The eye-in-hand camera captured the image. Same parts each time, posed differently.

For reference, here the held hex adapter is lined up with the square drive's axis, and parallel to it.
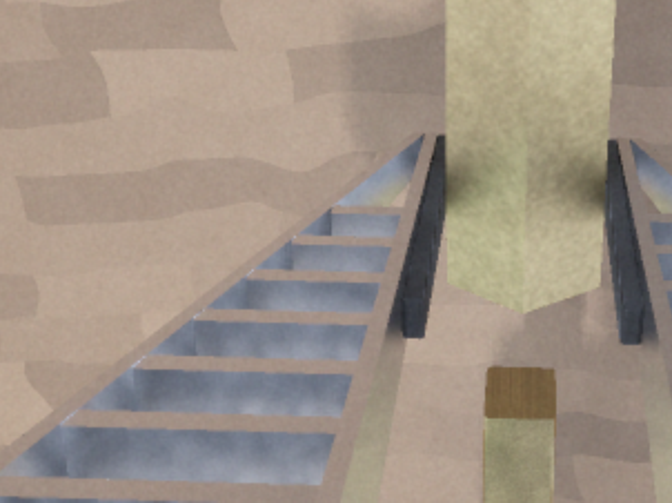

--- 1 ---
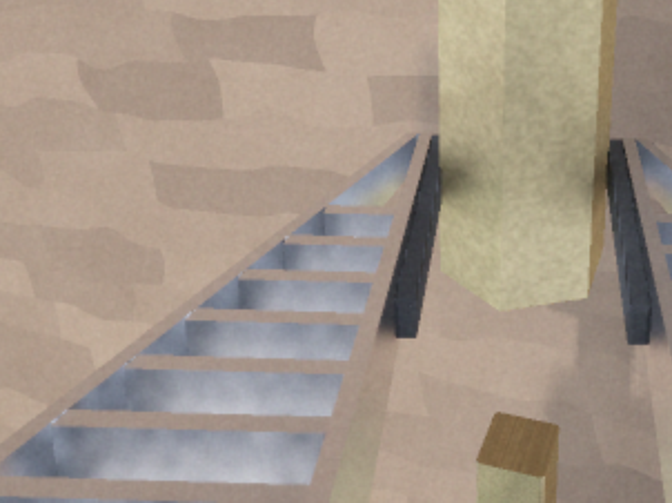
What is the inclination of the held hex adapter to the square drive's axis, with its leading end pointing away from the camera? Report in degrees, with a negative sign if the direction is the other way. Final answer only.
0

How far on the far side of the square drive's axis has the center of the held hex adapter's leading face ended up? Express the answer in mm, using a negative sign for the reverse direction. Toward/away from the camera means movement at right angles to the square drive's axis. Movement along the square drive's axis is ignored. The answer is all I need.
0.1

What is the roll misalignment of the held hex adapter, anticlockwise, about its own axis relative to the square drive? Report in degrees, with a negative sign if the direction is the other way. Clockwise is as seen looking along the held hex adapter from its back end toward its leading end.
0
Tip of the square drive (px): [518, 443]

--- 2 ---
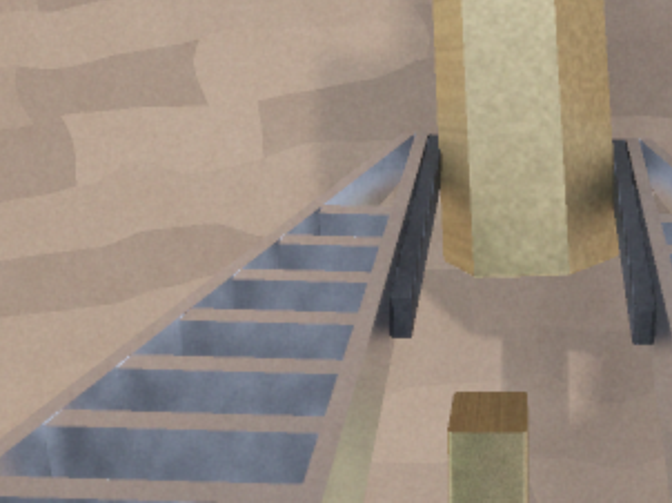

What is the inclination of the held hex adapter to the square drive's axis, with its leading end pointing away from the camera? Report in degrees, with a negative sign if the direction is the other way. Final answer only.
-9

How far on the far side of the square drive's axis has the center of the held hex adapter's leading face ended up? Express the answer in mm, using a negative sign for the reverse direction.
-0.4

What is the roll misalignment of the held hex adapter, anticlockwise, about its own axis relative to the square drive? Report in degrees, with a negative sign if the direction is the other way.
24
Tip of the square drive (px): [489, 411]

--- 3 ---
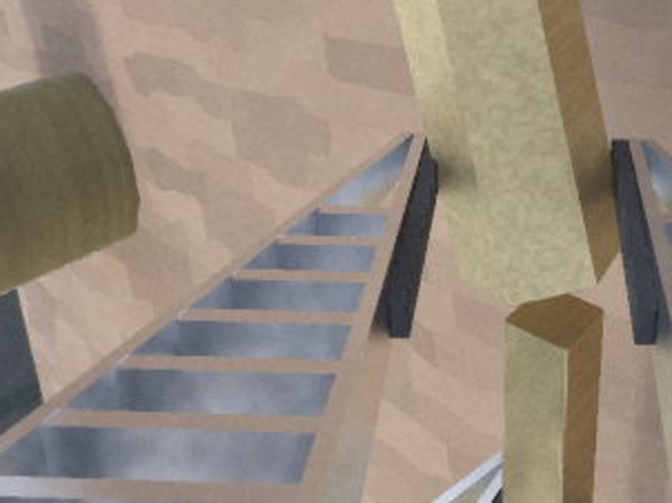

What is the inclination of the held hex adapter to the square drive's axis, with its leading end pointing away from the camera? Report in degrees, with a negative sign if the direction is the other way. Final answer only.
-6

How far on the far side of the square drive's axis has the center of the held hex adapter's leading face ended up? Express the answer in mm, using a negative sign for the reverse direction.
0.9

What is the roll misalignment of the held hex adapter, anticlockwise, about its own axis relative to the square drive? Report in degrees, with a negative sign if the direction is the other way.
9
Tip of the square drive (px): [555, 315]

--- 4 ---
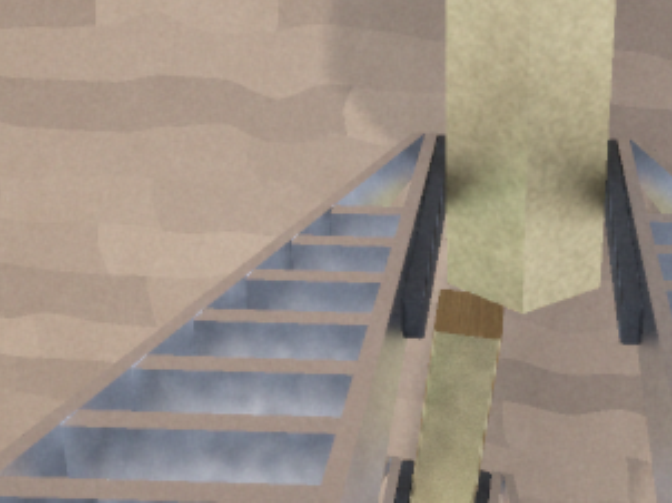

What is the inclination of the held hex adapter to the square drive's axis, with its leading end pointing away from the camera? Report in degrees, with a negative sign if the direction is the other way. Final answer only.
1

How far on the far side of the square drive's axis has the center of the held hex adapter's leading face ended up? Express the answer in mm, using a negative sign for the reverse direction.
-8.8

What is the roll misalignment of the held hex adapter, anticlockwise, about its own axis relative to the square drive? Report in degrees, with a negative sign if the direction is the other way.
0
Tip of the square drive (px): [470, 313]

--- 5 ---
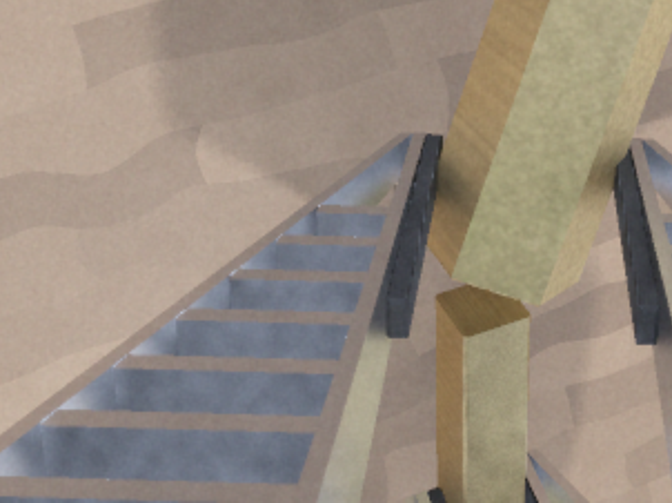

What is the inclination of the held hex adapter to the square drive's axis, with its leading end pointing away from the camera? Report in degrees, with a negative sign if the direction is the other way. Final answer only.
-9

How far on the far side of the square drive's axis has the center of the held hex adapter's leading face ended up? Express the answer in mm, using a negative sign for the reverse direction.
-1.3

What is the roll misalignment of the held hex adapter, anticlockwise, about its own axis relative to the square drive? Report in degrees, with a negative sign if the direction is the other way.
1
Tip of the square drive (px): [482, 305]
